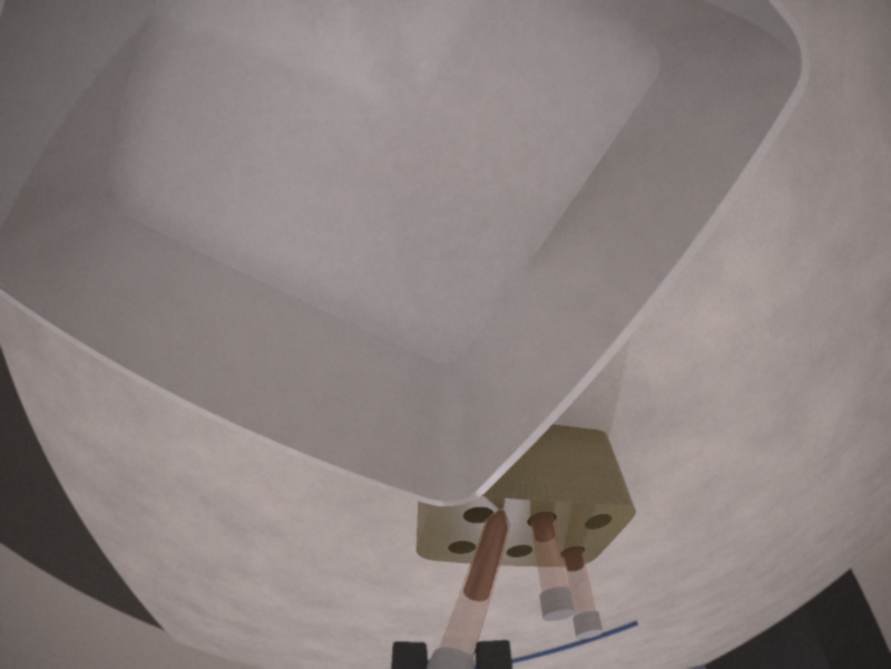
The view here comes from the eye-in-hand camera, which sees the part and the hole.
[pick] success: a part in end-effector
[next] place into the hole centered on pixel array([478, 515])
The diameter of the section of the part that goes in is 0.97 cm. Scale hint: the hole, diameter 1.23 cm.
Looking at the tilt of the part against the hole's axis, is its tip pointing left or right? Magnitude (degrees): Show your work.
Tip at (501, 510)
50 mm back along its center line: (470, 611)
If it were straight, that would be at (515, 632)
The difference has a component of 42.9 px left
At about 3.29 px/mm, that's 42.9 / 3.29 = 13.0 mm
Its tail end leans asin(13.0 / 50) = 15° that way, so its tip points right
Answer: 15° right
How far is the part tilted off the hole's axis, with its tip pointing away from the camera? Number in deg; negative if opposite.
17
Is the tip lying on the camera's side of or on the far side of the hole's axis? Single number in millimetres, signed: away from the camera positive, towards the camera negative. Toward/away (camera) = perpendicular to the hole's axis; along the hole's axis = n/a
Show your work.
Tip at (501, 510), hole at (478, 515)
Gap along the axis ≈ 0.6 mm
Pushed straight in, it lands at (501, 509)
Its miss has a component of 3.7 px towards the camera
Scale that way ≈ 1.39 px/mm
Offset = 3.7 / 1.39 = 2.7 mm
Answer: -2.7
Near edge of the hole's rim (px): (477, 506)
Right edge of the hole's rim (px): (494, 513)
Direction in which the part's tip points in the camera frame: [0.27, -0.29, 0.92]
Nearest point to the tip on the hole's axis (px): (478, 516)
